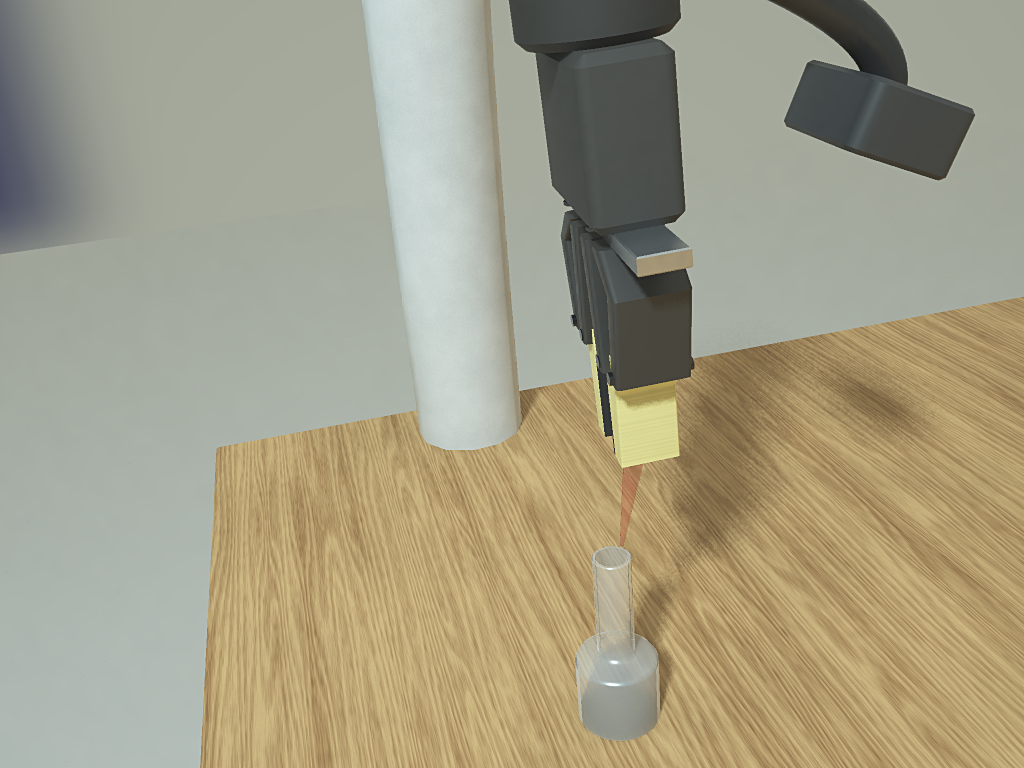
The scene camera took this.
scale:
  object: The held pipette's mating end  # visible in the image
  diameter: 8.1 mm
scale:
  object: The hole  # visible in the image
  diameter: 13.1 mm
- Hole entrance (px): [611, 556]
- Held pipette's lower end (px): [621, 545]
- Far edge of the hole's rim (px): [611, 547]
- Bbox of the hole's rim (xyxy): [595, 547, 627, 566]
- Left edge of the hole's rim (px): [595, 557]
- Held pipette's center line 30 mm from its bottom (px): [630, 485]
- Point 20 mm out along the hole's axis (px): [609, 514]
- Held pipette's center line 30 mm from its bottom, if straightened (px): [618, 480]
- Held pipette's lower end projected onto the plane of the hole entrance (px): [622, 554]

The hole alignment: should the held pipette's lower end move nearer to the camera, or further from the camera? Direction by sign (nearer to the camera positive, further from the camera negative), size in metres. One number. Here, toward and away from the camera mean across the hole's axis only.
+0.0013

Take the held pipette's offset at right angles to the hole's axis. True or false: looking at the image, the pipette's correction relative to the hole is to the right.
False

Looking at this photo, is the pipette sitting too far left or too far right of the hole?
It's sitting too far right.

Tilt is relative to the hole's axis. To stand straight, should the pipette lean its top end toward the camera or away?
away

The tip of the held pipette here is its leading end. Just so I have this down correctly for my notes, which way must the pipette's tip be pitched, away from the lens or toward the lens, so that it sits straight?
Toward

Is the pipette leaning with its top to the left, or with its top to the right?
Top to the right
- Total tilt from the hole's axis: 10.1°
